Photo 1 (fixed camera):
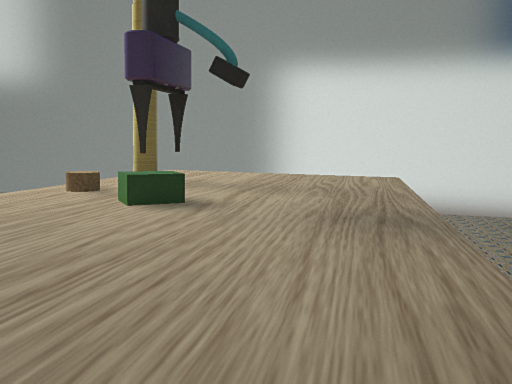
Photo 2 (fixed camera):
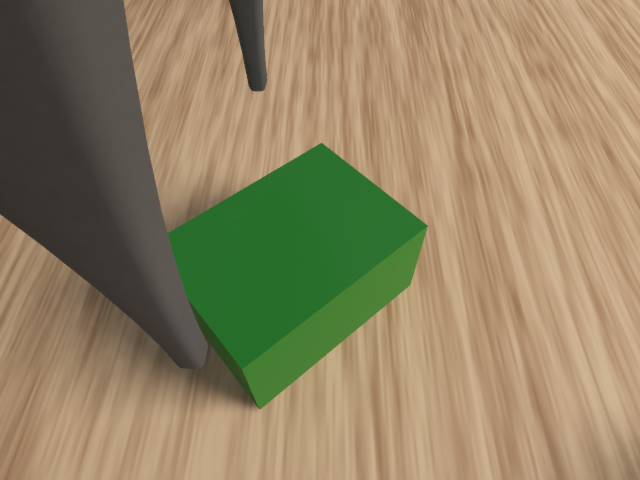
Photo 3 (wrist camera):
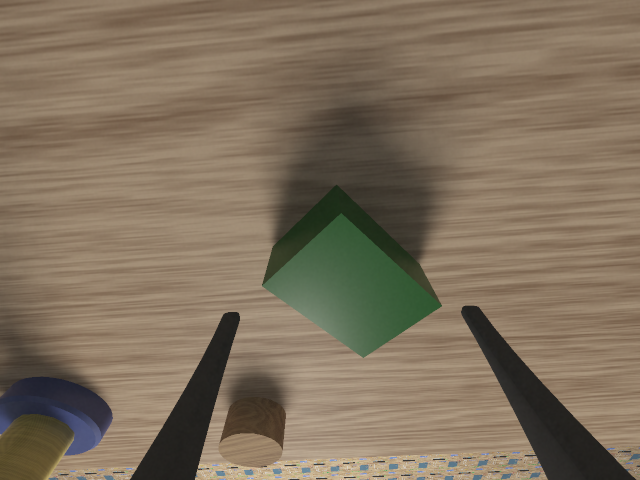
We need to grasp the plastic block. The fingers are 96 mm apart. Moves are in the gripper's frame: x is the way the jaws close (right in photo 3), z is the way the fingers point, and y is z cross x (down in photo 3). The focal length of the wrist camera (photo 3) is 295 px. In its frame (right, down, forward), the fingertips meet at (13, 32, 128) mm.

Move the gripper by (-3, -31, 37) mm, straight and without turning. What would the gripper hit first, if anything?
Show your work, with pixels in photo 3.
Path of the gripper's tip: (349, 313) to (337, 212)
Height above the table: 70 mm to 32 mm
Nothing is in the way.
Answer: Nothing

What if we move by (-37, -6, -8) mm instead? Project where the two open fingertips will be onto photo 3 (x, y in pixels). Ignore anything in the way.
(140, 320) and (378, 314)

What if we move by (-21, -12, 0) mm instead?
(184, 295) and (415, 288)
